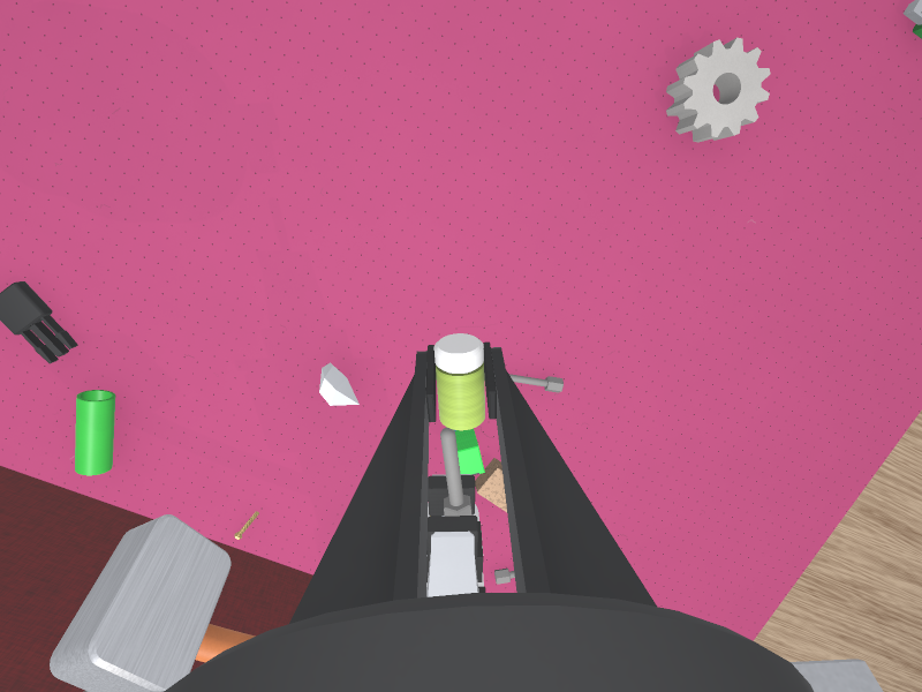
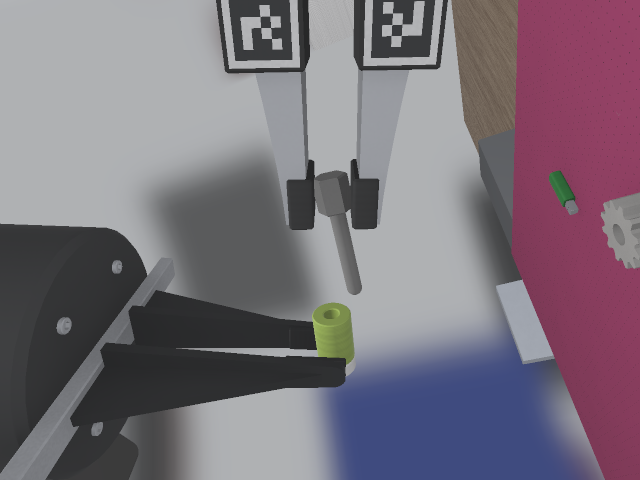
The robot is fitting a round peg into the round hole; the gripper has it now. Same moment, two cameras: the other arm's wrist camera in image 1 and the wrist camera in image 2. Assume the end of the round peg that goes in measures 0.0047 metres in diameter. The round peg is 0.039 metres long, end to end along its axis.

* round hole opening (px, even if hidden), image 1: [462, 416]
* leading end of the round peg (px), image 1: [447, 428]
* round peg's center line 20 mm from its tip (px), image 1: [454, 481]
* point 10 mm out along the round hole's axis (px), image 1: [463, 444]
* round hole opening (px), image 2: [331, 313]
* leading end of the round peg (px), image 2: [355, 293]
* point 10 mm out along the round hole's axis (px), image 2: [328, 288]
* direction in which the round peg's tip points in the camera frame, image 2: [0.23, 0.89, 0.39]
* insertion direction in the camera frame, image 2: [0.11, 0.88, 0.45]
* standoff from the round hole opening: 11 mm
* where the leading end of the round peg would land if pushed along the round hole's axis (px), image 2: [358, 320]
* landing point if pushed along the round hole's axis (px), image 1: [445, 400]

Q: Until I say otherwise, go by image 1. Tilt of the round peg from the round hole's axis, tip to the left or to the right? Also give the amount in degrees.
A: left, 3°

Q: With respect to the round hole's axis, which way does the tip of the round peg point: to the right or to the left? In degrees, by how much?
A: left, 3°

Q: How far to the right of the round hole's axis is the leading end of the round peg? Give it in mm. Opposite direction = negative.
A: -5

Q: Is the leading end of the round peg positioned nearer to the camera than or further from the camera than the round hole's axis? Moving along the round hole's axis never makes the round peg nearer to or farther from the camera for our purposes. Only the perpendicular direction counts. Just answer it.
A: further

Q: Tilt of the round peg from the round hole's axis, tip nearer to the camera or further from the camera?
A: further

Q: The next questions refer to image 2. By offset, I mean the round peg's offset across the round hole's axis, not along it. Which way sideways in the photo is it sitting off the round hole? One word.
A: right

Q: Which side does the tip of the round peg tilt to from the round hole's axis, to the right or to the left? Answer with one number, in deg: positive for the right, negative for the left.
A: +7

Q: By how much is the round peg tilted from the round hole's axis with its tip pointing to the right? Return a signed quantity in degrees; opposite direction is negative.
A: +7
